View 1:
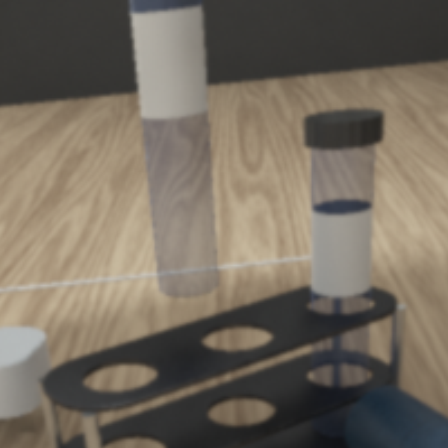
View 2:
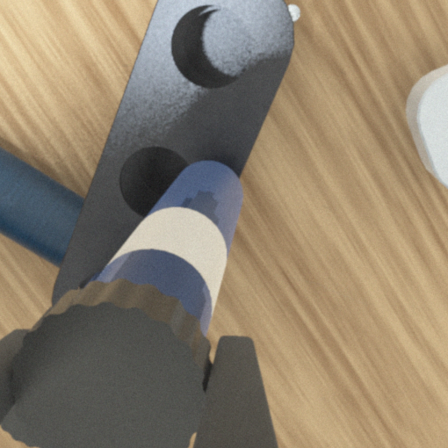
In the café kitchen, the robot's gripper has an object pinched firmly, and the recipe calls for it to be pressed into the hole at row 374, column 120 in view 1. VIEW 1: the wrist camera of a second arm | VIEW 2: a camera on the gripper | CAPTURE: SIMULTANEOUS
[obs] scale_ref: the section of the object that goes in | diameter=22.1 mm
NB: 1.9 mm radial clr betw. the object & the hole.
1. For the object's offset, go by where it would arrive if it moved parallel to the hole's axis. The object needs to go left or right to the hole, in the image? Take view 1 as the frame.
Left
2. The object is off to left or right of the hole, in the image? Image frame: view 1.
Right
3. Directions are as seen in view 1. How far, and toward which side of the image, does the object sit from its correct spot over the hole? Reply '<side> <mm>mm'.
right 28mm
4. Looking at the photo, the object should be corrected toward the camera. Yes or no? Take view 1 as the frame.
Yes
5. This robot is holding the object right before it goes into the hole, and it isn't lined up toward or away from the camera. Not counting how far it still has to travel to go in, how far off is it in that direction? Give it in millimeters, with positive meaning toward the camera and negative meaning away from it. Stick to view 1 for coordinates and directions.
-35 mm
